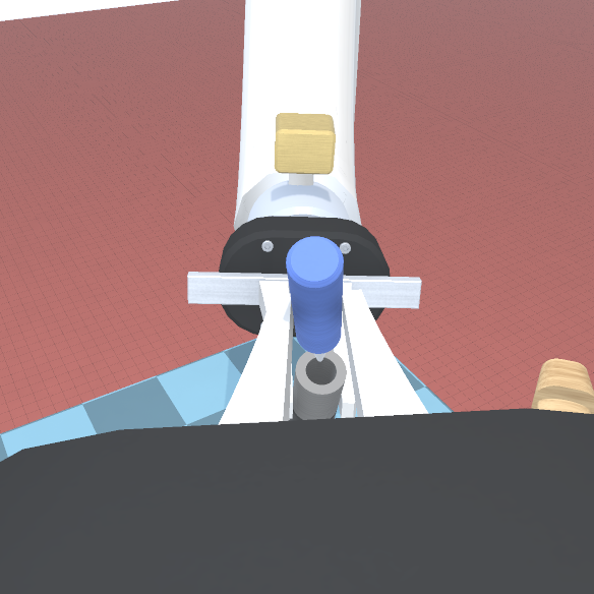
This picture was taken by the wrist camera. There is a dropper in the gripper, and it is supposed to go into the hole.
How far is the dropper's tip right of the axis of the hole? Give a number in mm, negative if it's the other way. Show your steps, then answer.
Leading end at [320, 359], hole at [321, 370]
Gap along the axis ≈ 11.4 mm
Pushed straight in, it lands at [316, 377]
Its miss has a component of 3.3 px left
Scale that way ≈ 3.38 px/mm
Offset = 3.3 / 3.38 = 1.0 mm
Final answer: -1.0
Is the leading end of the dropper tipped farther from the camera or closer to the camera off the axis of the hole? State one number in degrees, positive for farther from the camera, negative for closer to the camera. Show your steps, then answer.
If it were straight, the dropper would be seen about 28° from end-on
It's seen about 18° from end-on
Its rear end leans 28 - 18 = 10° closer to the camera, so its leading end points farther from the camera
Final answer: +10
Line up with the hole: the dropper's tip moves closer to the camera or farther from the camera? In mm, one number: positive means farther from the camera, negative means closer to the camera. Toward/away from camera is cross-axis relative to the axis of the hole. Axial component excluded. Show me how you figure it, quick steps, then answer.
Leading end at [320, 359], hole at [321, 370]
Gap along the axis ≈ 11.4 mm
Pushed straight in, it lands at [316, 377]
Its miss has a component of 7.1 px closer to the camera
Scale that way ≈ 3.04 px/mm
Offset = 7.1 / 3.04 = 2.3 mm
Final answer: +2.3
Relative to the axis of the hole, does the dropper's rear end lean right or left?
Left
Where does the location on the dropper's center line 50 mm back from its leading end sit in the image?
[316, 287]
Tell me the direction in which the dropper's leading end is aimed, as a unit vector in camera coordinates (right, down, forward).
[0.03, 0.42, 0.91]
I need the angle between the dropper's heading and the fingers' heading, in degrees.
41°
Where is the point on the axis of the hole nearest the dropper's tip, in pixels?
[324, 352]
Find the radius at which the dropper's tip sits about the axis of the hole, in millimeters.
2.5 mm
